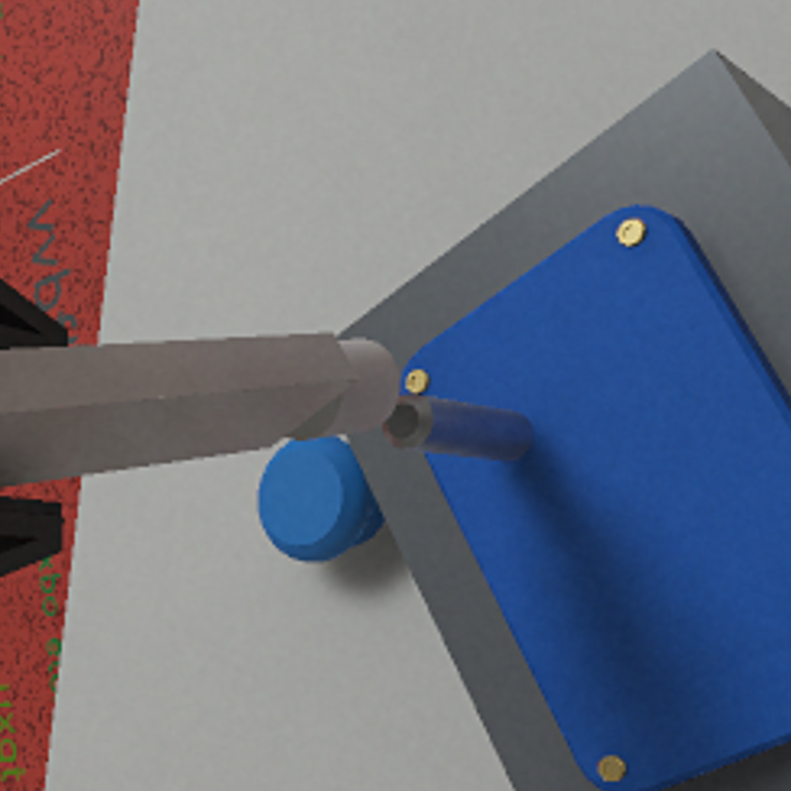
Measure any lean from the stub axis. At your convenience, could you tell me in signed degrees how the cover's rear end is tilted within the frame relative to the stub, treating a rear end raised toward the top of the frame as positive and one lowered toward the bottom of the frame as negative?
-8°

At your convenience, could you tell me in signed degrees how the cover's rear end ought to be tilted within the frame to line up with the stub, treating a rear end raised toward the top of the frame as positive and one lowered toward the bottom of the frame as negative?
+8°

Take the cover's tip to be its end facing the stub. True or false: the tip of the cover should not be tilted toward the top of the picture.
True

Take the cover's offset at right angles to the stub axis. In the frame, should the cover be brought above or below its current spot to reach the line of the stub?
Below

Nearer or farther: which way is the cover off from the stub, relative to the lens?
Farther
